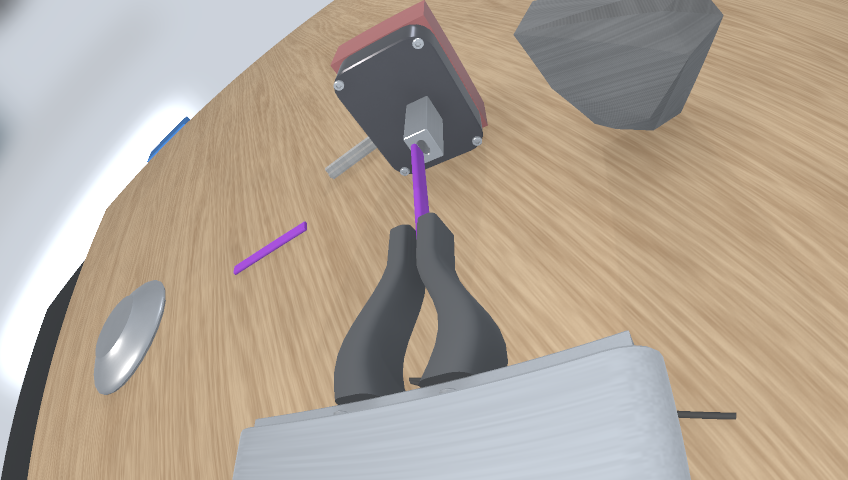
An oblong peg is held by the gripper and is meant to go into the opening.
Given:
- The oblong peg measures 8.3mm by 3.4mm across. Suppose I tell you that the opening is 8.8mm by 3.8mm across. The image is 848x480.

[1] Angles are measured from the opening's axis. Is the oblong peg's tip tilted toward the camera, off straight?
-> No.
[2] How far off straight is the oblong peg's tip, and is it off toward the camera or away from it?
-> 4°, away from the camera
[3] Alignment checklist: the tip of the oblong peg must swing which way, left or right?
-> right
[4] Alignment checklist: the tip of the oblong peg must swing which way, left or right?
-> right
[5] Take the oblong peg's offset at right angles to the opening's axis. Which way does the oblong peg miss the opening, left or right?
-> left
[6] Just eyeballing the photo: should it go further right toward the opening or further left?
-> It should go further right.
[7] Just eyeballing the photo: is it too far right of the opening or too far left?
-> It's too far left.
